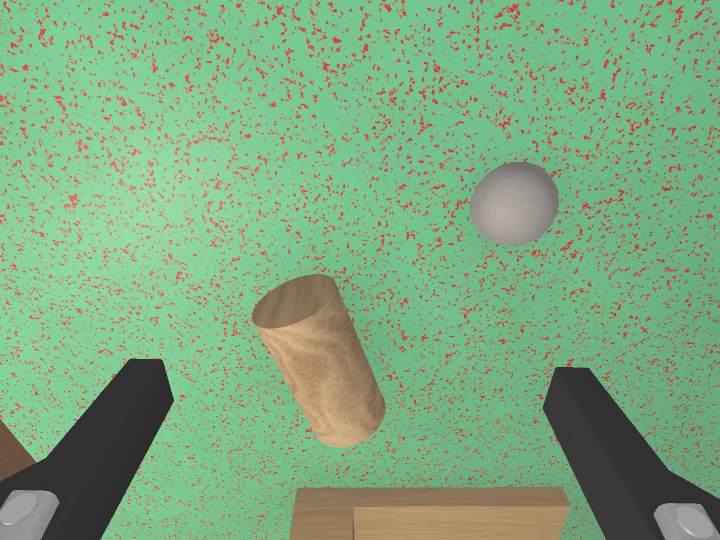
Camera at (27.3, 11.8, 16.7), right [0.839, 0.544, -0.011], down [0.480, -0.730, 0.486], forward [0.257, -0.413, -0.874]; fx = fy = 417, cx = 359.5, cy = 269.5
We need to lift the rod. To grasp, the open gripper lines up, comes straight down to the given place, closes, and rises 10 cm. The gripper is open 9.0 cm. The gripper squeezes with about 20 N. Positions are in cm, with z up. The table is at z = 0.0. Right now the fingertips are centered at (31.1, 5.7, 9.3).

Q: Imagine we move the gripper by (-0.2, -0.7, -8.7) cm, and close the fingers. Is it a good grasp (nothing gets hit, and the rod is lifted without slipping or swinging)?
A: No
